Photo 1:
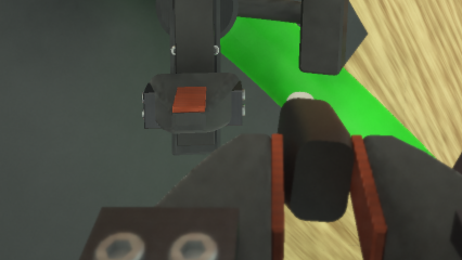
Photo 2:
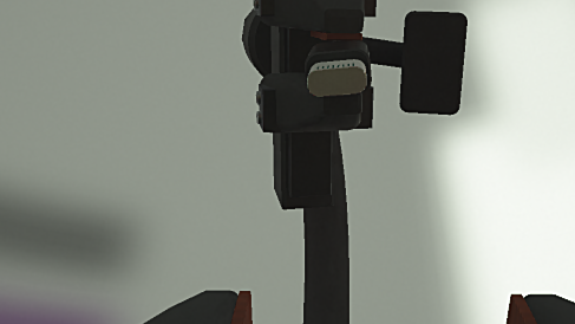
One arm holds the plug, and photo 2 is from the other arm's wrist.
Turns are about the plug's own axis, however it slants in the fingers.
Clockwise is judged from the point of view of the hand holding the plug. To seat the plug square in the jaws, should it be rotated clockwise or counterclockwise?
counterclockwise
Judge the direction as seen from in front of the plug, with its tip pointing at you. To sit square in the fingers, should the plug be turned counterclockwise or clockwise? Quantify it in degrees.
clockwise, 6 deg
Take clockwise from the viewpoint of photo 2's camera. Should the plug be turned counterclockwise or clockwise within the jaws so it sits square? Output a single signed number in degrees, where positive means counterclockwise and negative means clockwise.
-6
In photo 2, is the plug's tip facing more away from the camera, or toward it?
toward
